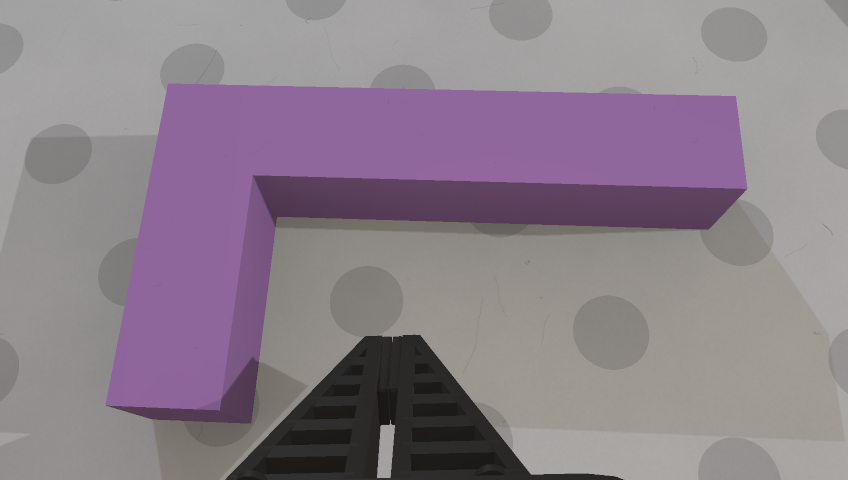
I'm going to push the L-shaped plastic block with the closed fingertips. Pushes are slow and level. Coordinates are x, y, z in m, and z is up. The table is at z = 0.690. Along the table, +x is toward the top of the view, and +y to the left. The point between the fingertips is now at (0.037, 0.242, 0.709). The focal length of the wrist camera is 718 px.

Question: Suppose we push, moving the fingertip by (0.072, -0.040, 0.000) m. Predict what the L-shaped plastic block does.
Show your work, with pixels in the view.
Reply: The push goes from (393, 352) to (554, 70).
In the view, it goes mostly up.
The center of mass is at (380, 196). Projected to the push's height, it's at (377, 186).
The push's line passes right of the center of mass.
Pushing up, right of the center of mass, turns it counterclockwise.
Answer: It slides, and turns counterclockwise by about 25° (seen from above).

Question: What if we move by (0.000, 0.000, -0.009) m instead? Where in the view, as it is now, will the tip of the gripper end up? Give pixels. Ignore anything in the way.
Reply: (396, 359)

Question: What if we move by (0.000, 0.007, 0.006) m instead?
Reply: (358, 347)

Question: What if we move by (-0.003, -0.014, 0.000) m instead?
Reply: (459, 366)

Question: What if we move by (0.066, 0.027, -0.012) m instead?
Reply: (300, 119)

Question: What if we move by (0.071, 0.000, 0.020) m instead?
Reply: (392, 26)

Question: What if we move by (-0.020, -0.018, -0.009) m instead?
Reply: (475, 447)
